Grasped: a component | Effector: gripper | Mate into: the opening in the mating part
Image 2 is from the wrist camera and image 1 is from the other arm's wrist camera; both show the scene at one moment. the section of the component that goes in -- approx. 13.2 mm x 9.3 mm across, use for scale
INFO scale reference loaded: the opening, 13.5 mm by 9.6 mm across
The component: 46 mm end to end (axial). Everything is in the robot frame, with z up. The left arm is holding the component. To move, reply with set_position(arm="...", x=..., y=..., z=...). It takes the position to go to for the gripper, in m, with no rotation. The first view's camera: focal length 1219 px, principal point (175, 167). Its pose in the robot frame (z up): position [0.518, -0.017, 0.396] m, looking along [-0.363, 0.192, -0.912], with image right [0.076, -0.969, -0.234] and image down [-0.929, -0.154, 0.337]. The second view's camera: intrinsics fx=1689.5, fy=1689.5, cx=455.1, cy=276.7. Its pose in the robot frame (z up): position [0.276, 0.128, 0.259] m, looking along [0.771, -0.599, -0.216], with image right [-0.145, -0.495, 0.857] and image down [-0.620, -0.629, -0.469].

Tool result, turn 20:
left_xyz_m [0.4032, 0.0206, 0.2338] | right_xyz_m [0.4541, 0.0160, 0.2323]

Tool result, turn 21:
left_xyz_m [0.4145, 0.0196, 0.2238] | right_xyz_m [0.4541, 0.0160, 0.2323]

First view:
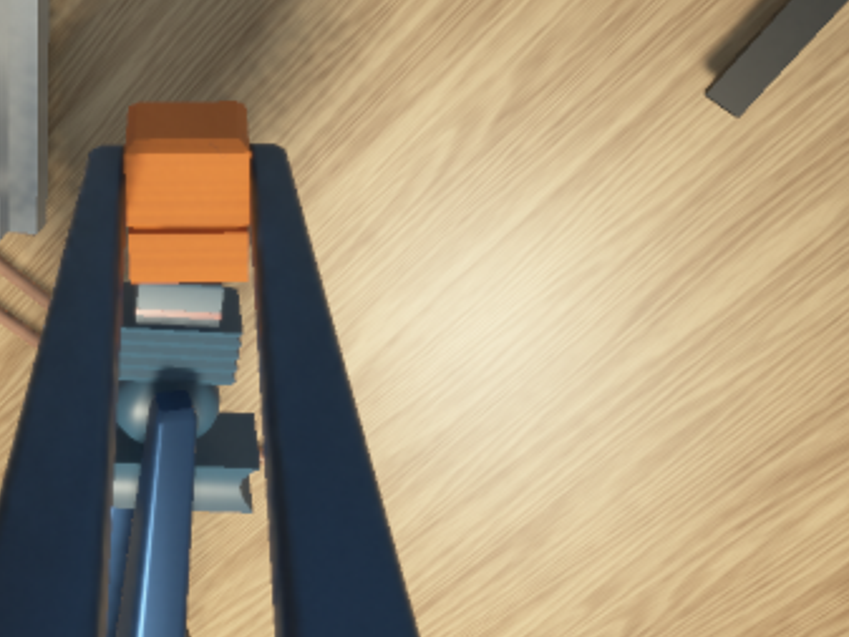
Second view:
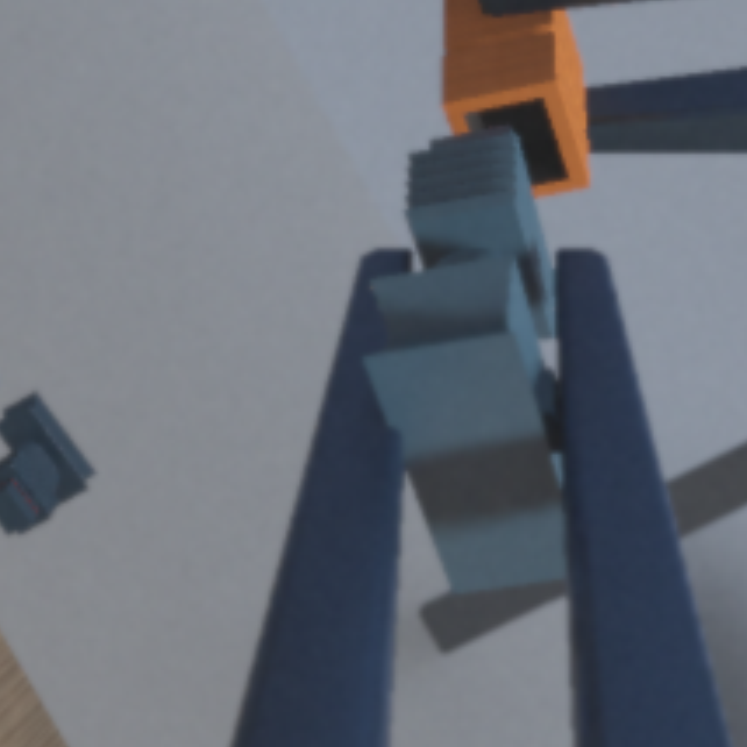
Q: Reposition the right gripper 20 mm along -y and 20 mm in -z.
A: set_position(arm="right", x=0.4541, y=-0.0040, z=0.2123)
